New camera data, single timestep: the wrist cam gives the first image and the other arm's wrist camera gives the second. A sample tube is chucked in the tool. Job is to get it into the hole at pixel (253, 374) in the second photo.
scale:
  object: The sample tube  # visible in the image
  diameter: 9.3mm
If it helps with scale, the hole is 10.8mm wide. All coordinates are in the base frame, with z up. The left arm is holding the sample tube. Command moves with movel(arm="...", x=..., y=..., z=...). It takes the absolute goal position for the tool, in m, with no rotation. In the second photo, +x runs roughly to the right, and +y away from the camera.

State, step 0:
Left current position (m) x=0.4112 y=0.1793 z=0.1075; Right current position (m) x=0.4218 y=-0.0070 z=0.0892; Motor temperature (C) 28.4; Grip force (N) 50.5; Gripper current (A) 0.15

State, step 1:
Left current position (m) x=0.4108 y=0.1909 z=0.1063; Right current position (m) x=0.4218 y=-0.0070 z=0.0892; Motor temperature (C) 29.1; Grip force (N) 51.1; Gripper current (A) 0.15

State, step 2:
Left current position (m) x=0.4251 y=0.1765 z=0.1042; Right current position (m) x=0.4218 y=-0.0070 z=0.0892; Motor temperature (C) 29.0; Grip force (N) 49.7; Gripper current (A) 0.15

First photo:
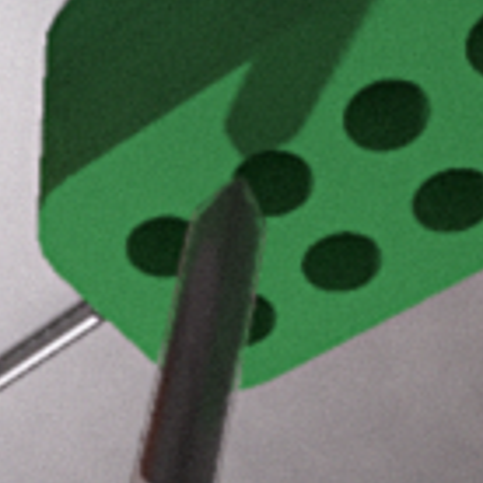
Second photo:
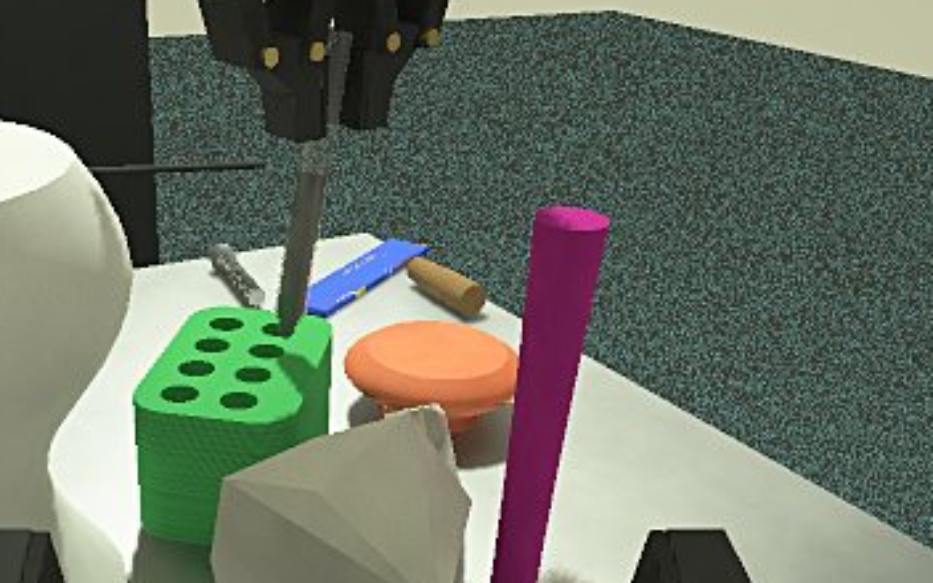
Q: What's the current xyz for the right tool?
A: x=0.4218 y=-0.0070 z=0.0892

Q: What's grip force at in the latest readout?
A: 49.7 N

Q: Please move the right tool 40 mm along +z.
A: movel(arm="right", x=0.4218, y=-0.0070, z=0.1292)

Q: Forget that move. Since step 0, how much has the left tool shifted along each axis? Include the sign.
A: x=0.0139 y=-0.0028 z=-0.0033
